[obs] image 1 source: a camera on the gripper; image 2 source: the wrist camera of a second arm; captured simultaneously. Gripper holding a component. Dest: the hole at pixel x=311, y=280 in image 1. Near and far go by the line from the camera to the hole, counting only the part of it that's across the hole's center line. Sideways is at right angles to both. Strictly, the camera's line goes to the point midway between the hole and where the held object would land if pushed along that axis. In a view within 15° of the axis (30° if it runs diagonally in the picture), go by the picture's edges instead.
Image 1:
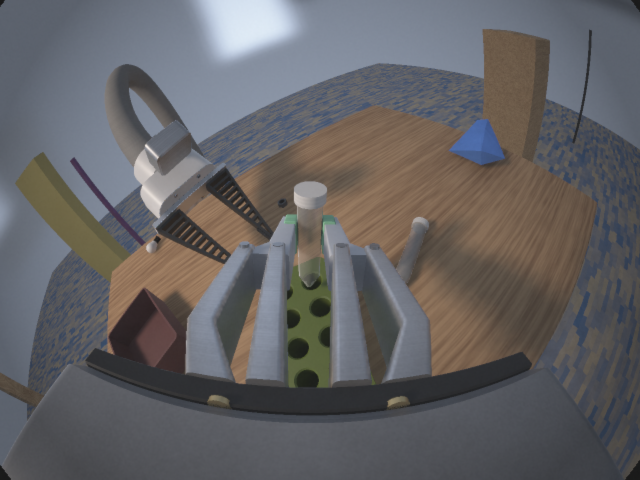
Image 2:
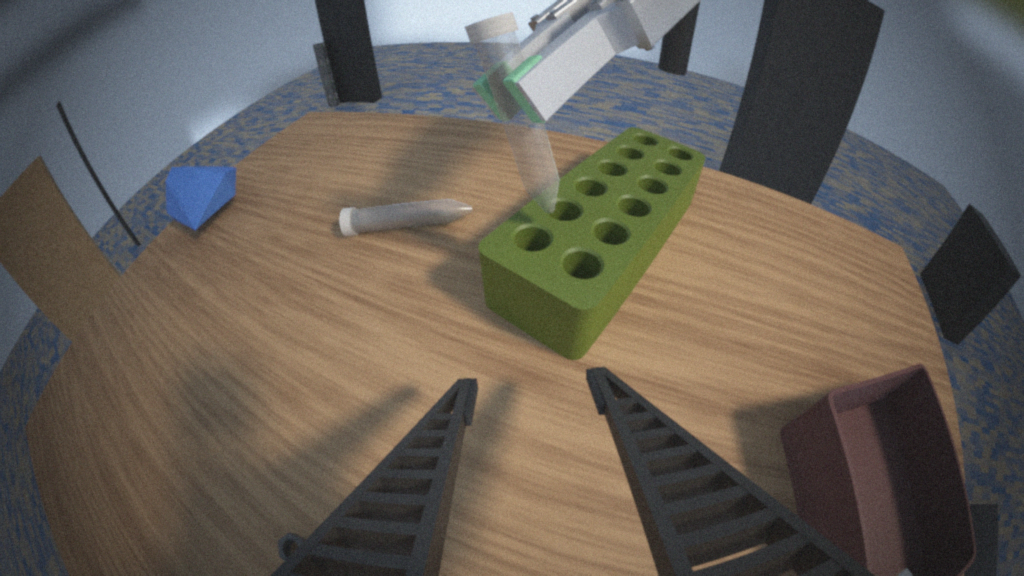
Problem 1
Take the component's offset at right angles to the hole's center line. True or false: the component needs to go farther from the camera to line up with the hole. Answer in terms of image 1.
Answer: True
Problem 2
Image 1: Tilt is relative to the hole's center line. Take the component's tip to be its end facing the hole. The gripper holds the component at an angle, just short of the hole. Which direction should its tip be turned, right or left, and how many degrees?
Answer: Right, 19 degrees
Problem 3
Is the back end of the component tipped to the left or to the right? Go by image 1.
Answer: right
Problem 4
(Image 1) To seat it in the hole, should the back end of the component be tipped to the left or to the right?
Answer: left
